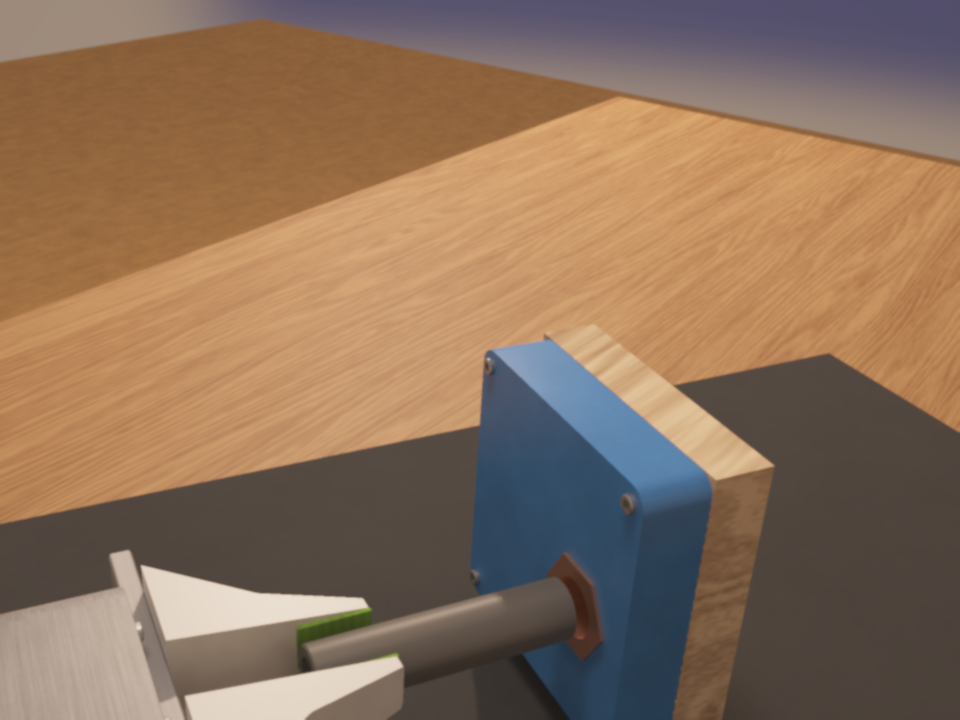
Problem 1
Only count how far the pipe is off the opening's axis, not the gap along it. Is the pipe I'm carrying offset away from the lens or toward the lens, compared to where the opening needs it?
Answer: It's offset toward the lens.
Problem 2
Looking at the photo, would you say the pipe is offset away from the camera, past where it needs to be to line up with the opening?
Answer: No
